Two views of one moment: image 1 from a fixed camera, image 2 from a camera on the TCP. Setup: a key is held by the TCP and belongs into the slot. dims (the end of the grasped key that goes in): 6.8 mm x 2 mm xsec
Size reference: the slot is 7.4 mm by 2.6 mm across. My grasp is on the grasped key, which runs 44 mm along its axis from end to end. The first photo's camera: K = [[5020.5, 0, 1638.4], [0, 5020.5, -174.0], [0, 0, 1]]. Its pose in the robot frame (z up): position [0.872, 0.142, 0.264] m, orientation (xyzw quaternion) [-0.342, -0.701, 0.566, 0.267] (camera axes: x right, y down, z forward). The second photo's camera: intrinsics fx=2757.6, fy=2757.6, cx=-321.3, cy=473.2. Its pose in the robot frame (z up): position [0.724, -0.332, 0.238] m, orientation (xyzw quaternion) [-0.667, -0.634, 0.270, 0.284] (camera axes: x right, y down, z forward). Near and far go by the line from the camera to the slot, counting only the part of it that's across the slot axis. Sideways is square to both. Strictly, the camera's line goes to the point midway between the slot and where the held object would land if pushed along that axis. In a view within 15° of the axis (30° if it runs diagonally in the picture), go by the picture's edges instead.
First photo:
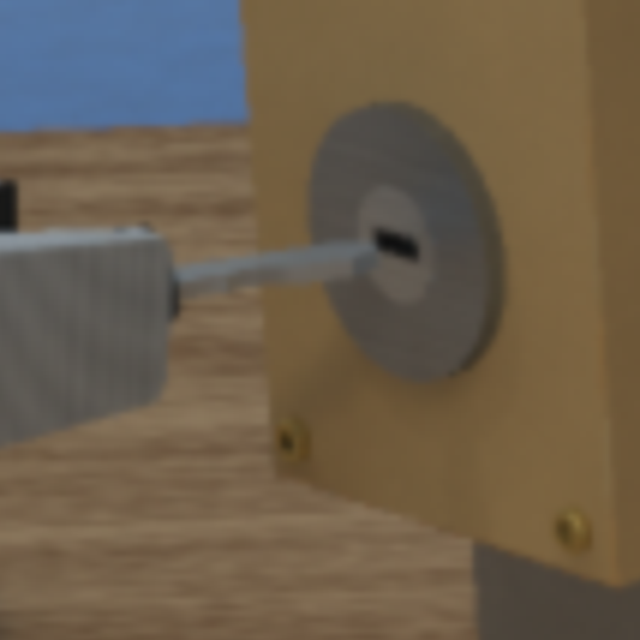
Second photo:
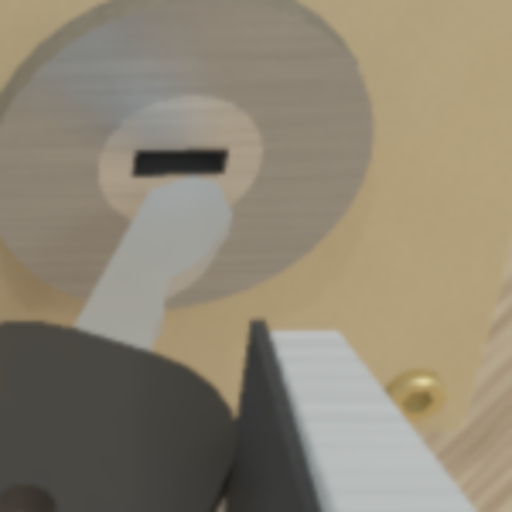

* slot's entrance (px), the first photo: (395, 244)
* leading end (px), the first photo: (376, 255)
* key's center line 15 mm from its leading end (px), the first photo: (232, 277)
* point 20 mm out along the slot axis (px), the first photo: (239, 290)
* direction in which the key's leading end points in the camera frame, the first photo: [0.92, -0.12, 0.37]
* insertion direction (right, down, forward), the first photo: [0.62, -0.18, 0.76]
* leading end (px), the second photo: (203, 189)
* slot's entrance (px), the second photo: (179, 162)
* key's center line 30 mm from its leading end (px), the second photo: (69, 436)
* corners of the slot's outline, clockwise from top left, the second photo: (134, 150), (229, 147), (224, 174), (130, 177)
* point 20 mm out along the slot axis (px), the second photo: (229, 330)
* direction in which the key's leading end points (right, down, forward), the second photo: [0.43, -0.65, 0.63]
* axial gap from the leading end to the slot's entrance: 3.4 mm
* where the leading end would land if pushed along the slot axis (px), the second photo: (195, 162)
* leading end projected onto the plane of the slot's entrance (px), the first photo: (403, 247)
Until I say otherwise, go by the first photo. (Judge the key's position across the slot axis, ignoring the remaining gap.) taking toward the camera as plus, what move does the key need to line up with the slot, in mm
-1.1 mm
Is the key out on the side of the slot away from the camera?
No
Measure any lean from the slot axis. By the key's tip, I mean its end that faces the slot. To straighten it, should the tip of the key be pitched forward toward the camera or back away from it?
The tip should be pitched back away from the camera.
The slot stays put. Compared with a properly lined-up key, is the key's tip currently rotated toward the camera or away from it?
The tip is rotated 28° toward the camera.
